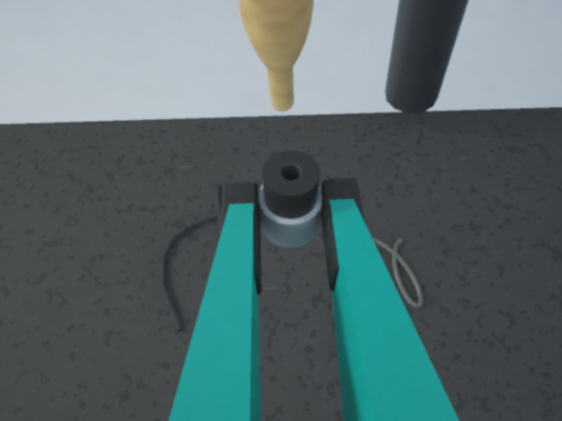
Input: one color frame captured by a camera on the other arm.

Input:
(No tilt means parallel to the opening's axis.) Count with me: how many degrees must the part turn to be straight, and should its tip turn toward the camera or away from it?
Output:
7 degrees, toward the camera.
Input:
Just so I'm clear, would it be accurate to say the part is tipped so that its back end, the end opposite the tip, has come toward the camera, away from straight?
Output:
Yes
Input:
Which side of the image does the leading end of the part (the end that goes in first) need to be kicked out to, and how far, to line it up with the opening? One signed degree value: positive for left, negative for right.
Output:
2°
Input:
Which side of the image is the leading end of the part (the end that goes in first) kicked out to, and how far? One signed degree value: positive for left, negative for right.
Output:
-2°
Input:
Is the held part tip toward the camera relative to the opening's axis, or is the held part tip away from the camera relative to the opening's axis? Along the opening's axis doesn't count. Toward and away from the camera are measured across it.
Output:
toward
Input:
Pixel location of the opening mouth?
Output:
(291, 172)
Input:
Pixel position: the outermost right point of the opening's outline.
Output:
(301, 172)
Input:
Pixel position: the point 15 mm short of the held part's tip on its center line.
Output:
(278, 35)
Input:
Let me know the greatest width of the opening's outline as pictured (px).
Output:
20
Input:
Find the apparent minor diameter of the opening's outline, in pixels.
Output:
16
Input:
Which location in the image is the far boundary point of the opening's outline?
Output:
(291, 164)
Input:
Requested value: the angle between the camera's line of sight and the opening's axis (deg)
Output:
38
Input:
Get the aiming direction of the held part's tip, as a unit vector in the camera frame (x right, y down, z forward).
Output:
[0.04, 0.44, 0.90]
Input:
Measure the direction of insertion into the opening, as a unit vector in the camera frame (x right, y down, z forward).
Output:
[0.01, 0.55, 0.84]
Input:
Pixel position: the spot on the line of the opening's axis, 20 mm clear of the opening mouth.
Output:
(292, 111)
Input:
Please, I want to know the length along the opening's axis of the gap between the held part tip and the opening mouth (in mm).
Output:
27.0
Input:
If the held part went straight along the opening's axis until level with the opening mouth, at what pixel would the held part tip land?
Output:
(283, 188)
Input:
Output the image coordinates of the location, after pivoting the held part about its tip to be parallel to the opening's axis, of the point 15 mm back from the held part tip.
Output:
(281, 27)
